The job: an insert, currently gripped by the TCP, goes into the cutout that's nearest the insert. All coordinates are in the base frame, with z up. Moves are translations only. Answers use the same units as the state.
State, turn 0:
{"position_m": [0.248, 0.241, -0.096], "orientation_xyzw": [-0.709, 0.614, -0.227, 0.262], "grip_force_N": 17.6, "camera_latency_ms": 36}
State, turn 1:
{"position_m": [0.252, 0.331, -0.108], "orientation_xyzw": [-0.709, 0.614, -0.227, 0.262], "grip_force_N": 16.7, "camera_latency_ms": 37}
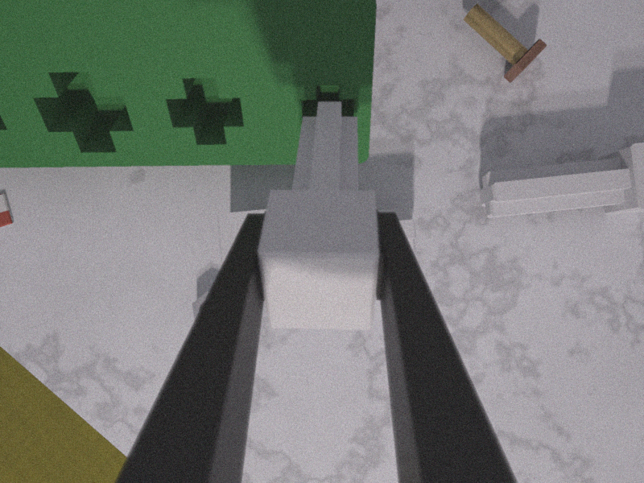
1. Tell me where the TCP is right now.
[0.252, 0.331, -0.108]
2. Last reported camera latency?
37 ms
